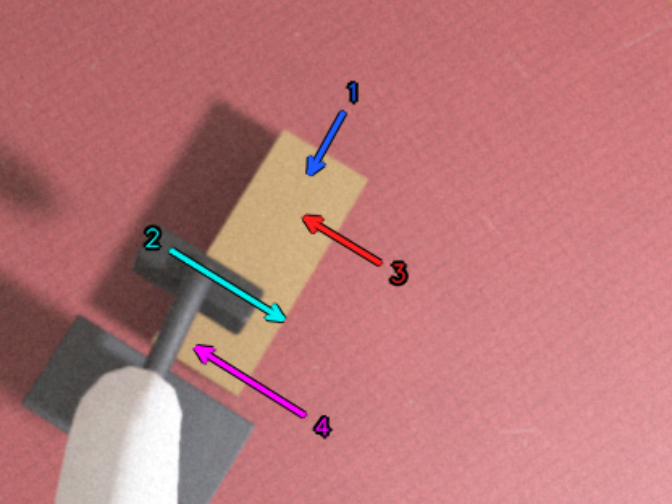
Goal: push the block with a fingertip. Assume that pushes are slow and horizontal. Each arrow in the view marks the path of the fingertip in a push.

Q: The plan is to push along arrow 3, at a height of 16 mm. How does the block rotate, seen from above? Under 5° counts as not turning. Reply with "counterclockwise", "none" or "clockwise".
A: counterclockwise

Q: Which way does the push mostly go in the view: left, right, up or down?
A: left

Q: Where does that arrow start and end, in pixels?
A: From (379, 262) to (306, 218)
